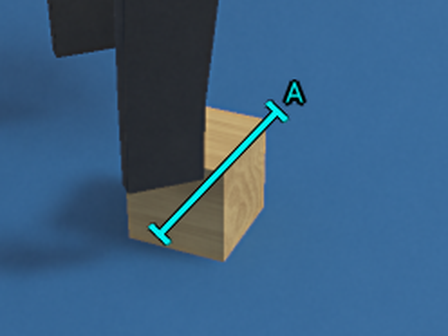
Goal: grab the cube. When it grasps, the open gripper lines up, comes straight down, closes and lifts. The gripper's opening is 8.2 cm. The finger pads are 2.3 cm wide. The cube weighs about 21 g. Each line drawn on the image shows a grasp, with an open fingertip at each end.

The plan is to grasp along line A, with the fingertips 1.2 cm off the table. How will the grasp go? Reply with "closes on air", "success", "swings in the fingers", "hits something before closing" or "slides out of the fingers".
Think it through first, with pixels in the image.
Open fingertips: [159, 234] and [276, 111]
Way in: clear.
The fingers overlap it by 2.1 cm from their tips.
Width at the pads: 3.2 cm
Once gripped, the pads press on it head-on.
Weight: about 21 g
Center of mass: [196, 179], 0.1 cm horizontally from the middle of where it's gripped
The pads can hold that.
Answer: success
